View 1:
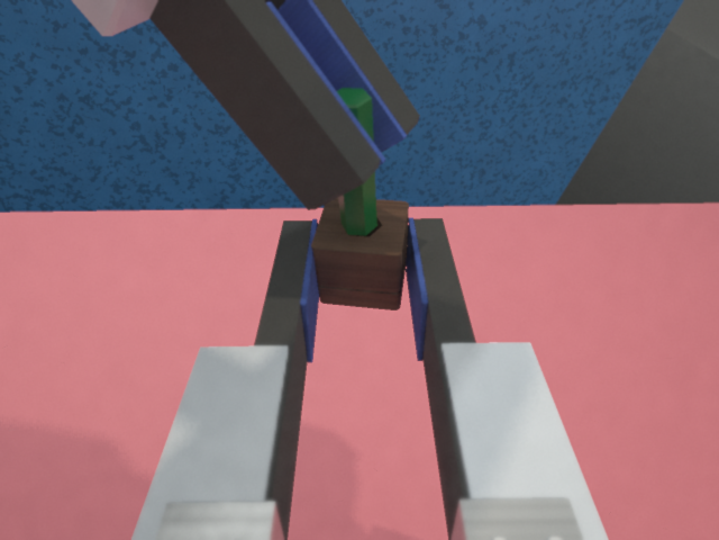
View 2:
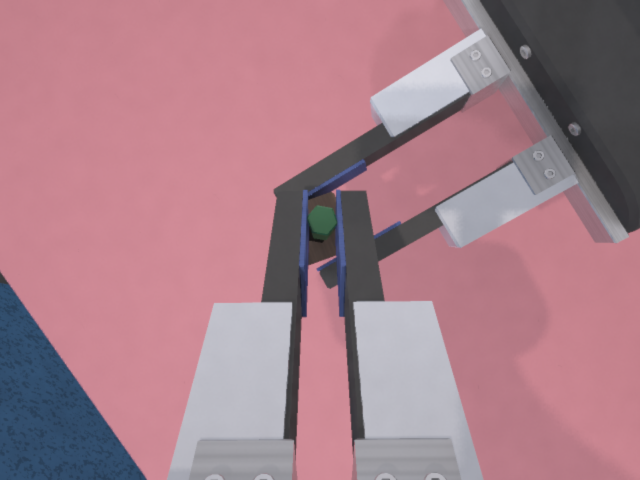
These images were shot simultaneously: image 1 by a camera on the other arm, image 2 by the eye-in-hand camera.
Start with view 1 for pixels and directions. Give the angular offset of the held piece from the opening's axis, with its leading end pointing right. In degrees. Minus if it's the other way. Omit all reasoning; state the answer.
0.9

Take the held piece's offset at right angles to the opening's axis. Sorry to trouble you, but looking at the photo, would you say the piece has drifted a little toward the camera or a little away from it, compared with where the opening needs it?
toward

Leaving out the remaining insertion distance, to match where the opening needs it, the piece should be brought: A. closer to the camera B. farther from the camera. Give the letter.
B

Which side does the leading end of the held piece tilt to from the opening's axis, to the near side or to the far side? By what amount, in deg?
near side, 0.2°

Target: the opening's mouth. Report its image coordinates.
[361, 224]

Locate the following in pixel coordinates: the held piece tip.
[359, 225]

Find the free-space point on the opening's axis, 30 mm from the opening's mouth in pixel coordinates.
[356, 129]

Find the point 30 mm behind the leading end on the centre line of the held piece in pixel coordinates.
[351, 129]

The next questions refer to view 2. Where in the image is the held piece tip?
[321, 228]

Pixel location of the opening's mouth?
[317, 229]

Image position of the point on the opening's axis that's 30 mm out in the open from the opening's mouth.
[316, 222]

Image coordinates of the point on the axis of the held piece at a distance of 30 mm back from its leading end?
[322, 222]

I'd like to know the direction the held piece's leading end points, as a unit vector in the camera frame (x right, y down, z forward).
[0.00, 0.04, 1.00]

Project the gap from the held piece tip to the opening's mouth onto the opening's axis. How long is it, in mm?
0.9 mm

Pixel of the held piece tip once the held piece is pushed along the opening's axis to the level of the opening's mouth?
[321, 228]

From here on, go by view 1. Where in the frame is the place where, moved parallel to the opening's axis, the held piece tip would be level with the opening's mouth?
[359, 228]

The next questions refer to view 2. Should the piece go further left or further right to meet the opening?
left
